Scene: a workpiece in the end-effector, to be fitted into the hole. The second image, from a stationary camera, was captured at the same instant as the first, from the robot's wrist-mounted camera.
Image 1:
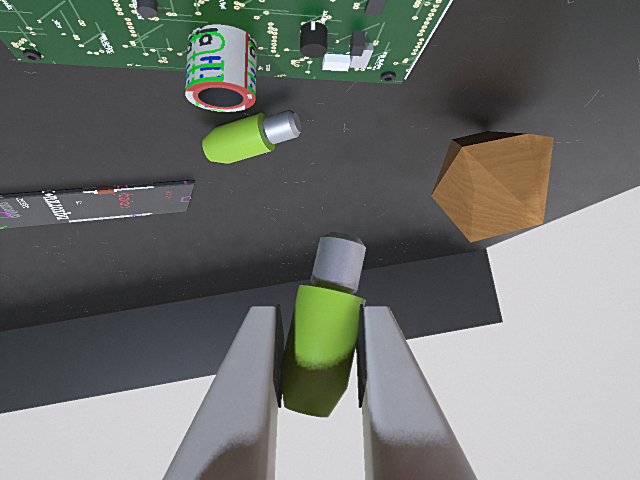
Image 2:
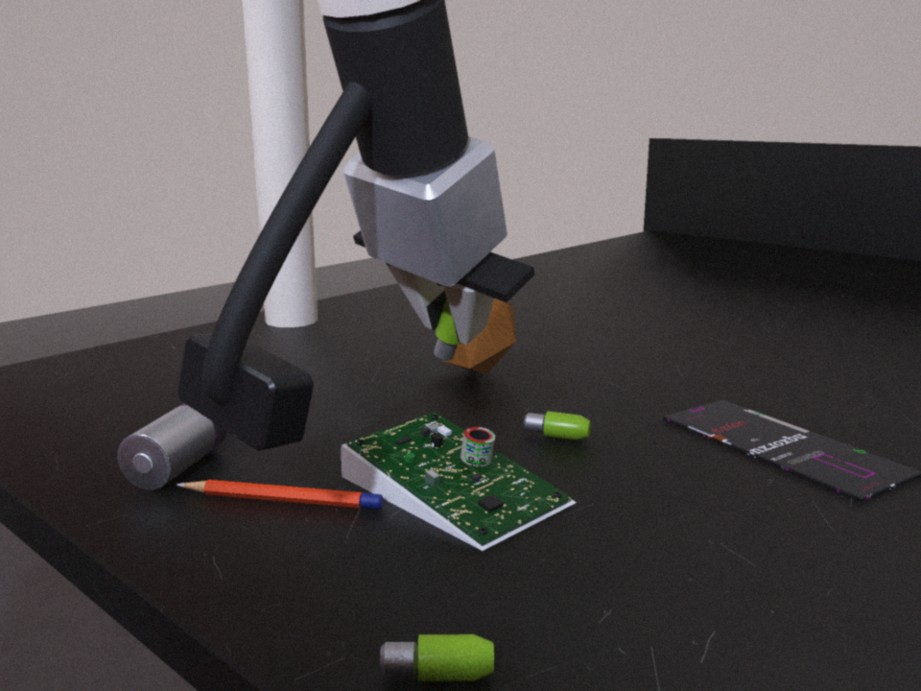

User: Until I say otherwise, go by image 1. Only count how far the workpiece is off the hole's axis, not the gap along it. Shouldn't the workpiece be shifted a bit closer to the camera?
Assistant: No

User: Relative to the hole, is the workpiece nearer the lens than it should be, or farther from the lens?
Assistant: Nearer

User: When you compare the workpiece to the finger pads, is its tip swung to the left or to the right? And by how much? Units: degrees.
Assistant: right, 13 degrees

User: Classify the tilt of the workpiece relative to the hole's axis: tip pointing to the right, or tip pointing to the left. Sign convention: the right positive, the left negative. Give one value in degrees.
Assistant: +13
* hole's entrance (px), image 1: (220, 97)
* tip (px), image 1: (344, 236)
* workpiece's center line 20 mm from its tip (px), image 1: (326, 318)
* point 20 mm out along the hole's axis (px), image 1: (218, 172)
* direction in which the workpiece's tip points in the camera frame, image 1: [0.22, -0.96, 0.18]
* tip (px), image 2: (442, 356)
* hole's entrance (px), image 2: (479, 435)
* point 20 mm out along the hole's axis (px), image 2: (484, 403)
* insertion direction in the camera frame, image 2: [-0.12, 0.91, 0.40]
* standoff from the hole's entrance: 36.7 mm
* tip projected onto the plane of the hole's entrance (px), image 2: (435, 414)
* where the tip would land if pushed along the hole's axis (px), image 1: (343, 95)
